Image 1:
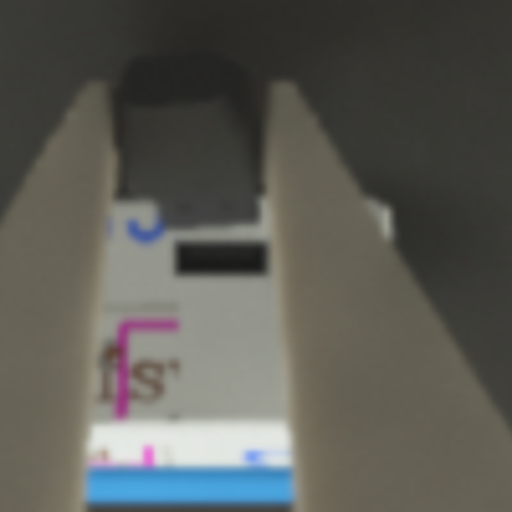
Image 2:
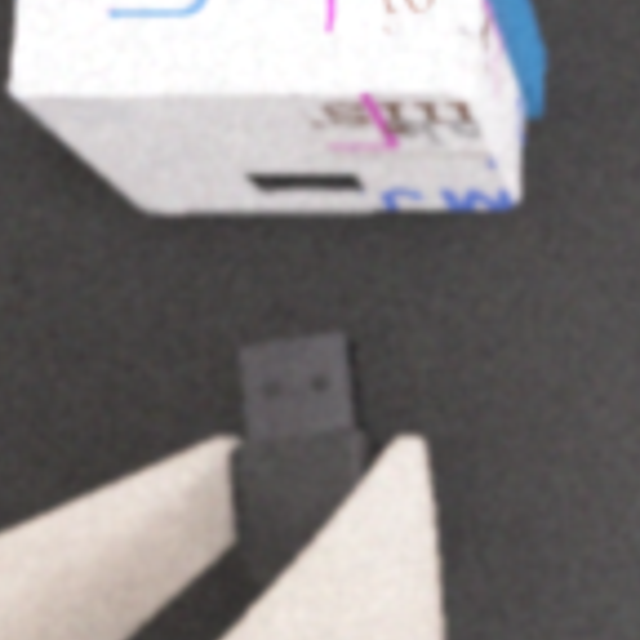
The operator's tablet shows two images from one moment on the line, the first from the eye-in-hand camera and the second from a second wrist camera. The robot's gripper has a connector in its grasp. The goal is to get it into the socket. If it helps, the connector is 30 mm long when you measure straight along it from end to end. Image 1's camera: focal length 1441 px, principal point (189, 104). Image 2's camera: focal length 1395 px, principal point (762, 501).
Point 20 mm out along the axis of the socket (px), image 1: (222, 185)
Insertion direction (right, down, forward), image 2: [-0.02, -0.99, 0.17]
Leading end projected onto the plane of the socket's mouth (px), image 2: (305, 166)
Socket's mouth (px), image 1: (221, 258)
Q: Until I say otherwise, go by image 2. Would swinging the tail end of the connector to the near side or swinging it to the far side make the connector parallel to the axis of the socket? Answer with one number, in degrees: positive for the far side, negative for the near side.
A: +3
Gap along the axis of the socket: 21.4 mm
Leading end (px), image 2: (297, 343)
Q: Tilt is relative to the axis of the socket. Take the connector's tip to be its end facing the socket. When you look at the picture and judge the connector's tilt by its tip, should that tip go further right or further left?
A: The tip should go further right.
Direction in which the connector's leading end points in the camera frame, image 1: [0.15, 0.54, 0.83]
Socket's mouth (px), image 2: (306, 182)
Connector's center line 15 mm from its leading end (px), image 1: (194, 150)
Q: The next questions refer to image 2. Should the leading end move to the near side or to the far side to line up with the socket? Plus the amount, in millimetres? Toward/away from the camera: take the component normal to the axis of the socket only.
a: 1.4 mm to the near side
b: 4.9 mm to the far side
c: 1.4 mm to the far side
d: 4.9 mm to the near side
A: b
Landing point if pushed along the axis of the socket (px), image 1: (211, 289)
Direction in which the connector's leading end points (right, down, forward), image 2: [-0.15, -0.97, 0.17]
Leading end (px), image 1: (211, 212)
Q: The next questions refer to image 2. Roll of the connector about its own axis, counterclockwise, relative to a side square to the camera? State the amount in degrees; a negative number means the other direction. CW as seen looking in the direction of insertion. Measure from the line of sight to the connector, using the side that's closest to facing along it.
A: +16
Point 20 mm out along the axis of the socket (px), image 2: (299, 342)
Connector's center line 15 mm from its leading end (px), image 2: (310, 470)
